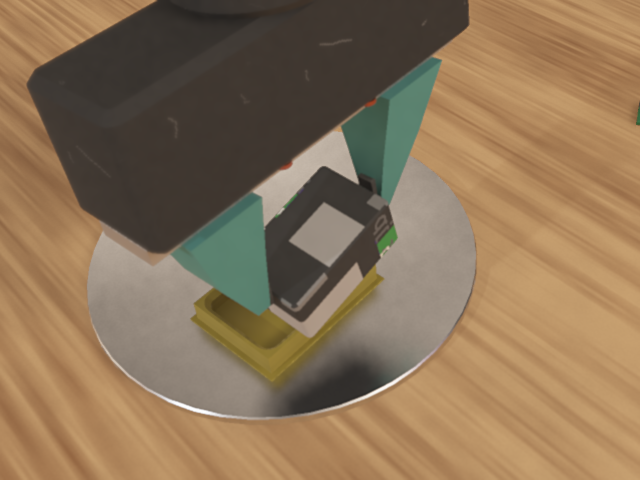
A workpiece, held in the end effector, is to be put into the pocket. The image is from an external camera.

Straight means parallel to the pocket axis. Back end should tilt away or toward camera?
away
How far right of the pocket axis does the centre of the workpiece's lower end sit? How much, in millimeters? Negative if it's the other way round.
14.3
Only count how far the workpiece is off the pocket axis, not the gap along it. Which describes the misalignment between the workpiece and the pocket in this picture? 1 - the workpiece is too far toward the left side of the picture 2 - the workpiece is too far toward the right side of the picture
2
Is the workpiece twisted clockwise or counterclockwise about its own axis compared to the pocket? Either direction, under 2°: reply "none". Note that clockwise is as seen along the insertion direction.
none
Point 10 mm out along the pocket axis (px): [282, 265]
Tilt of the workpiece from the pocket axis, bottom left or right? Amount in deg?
Right, 10°
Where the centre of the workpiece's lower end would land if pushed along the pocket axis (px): [329, 312]
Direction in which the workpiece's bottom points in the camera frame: [0.23, 0.53, 0.82]
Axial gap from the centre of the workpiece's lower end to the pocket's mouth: 24.2 mm
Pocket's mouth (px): [285, 283]
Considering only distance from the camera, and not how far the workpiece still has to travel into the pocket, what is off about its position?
It is too close to the camera
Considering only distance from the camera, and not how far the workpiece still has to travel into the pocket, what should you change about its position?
Move it farther from the camera
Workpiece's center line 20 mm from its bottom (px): [310, 234]
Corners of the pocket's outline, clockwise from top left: [205, 302], [300, 225], [363, 264], [268, 348]
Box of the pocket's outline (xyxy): [205, 225, 363, 348]
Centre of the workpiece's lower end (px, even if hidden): [324, 266]
